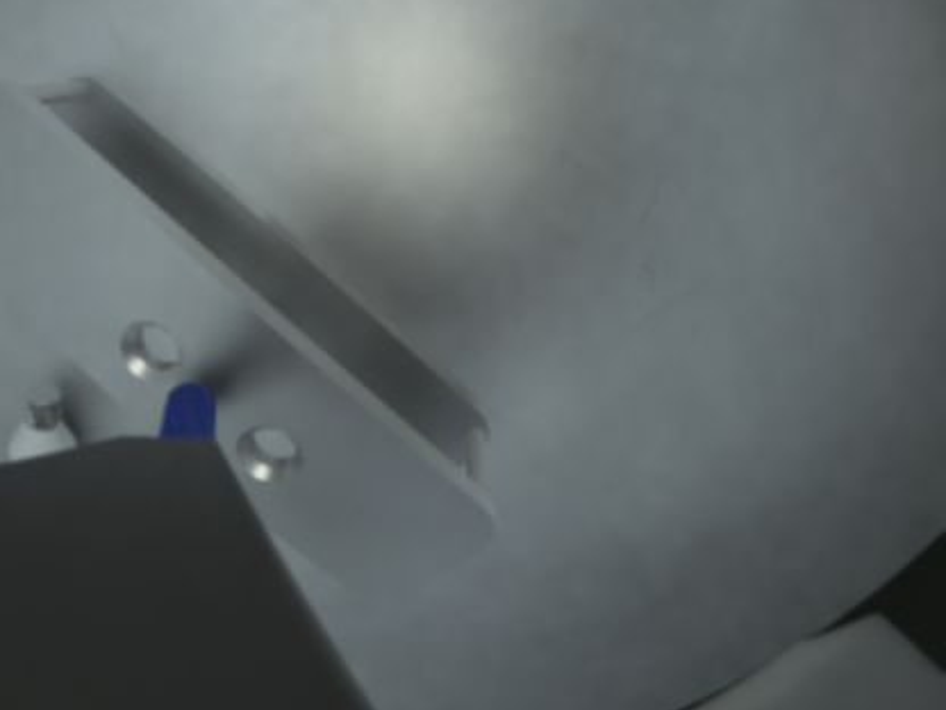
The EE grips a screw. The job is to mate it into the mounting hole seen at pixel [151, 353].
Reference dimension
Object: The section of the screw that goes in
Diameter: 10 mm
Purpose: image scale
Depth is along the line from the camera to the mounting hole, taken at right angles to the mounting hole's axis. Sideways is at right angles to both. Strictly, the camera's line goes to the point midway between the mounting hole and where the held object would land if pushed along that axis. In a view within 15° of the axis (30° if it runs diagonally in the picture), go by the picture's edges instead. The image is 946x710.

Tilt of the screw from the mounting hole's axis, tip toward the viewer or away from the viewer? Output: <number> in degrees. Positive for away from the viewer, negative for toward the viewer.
19
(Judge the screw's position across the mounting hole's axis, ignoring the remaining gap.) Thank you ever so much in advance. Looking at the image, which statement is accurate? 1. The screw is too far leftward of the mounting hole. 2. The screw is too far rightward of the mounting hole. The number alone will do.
2
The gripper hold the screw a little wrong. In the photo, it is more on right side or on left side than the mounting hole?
Right side
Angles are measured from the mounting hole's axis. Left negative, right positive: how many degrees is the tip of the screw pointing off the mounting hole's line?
-12°
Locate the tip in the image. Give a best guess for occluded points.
(191, 403)
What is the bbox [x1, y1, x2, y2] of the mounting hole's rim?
[129, 330, 174, 375]
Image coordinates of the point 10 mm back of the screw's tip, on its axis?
(188, 428)
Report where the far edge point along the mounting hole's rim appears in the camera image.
(139, 367)
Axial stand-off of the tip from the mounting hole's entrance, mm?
2.9 mm
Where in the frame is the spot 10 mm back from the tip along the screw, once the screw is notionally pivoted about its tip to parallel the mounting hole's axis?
(168, 431)
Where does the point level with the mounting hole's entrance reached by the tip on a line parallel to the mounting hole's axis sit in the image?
(196, 396)
